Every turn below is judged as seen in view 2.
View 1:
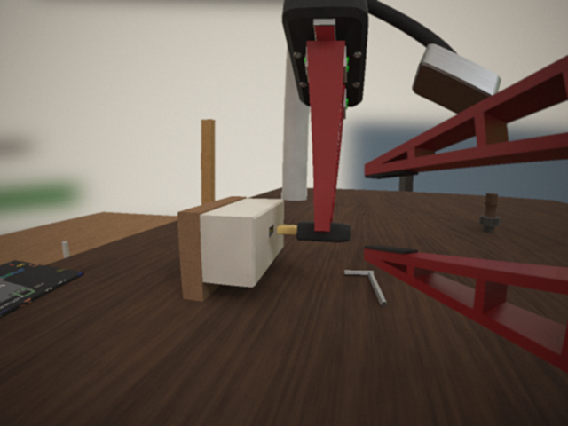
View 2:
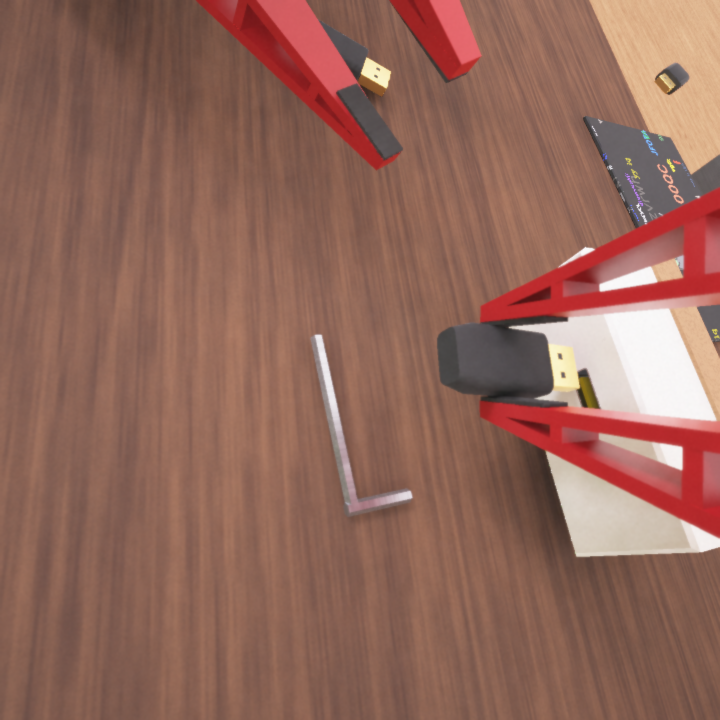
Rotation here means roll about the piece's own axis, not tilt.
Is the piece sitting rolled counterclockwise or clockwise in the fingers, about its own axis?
counterclockwise

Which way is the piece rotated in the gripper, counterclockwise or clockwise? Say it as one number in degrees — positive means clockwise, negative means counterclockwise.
-16
